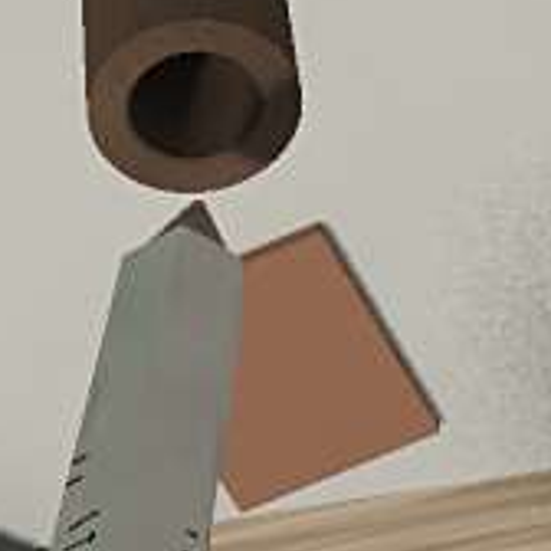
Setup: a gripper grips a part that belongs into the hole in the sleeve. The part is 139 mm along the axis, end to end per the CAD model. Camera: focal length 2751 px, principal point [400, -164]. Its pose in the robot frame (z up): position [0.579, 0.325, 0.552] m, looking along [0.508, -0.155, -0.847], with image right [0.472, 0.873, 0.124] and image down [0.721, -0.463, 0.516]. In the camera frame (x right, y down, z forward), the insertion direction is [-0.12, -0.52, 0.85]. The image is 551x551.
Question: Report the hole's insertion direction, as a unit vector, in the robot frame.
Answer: [0.00, 0.00, -1.00]

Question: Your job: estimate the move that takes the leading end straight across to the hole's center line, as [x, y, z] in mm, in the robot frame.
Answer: [-2.2, 1.6, 0.0]

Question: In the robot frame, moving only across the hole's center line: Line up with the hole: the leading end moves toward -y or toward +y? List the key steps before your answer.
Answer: Move to the right ≈ 0.4 mm, along [0.44, 0.90, 0.00]
Move further from the camera ≈ -2.7 mm, along [0.90, -0.44, 0.00]
y: 0.4 × 0.9 + -2.7 × -0.44 = 1.5 mm
Answer: +y

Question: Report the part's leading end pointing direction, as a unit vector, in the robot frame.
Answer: [0.29, -0.01, -0.96]

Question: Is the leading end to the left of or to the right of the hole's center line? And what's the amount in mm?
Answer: left, 0.4 mm

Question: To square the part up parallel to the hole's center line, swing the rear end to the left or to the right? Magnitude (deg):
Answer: right, 7°

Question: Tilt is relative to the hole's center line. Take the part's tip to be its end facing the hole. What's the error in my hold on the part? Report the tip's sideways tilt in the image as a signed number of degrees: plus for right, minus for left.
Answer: 7°

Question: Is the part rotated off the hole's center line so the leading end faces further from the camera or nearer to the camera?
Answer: further

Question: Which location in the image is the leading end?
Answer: [198, 205]

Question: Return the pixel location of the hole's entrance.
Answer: [195, 108]

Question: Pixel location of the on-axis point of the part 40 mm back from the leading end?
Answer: [136, 522]

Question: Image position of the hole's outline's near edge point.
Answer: [189, 54]

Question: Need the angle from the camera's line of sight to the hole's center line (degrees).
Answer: 37°

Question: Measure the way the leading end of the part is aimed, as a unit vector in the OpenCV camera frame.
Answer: [0.01, -0.28, 0.96]

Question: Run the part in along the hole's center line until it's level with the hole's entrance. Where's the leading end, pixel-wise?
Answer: [192, 140]
